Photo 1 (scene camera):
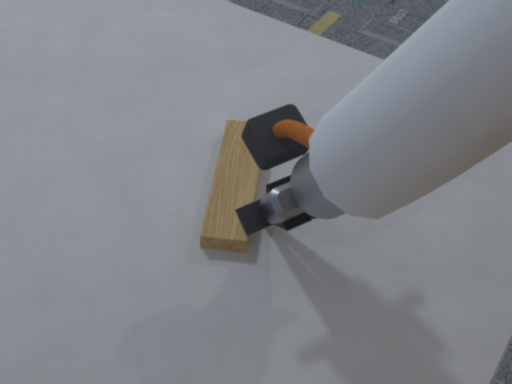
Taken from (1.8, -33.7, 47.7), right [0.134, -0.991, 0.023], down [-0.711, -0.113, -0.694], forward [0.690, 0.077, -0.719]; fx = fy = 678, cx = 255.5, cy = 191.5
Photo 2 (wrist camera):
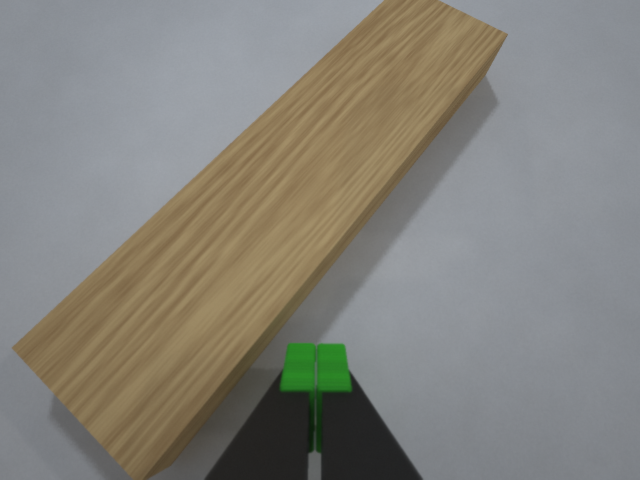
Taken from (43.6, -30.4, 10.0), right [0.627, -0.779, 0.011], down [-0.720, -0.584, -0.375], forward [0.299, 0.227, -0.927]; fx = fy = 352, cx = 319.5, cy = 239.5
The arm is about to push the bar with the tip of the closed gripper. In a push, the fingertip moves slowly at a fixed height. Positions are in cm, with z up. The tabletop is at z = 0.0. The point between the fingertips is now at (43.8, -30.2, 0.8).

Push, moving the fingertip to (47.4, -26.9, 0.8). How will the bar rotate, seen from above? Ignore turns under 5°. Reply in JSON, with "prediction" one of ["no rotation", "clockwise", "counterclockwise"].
{"prediction": "clockwise"}

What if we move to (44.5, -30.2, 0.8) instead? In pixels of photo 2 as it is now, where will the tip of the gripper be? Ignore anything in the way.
(333, 347)

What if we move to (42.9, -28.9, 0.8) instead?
(252, 367)
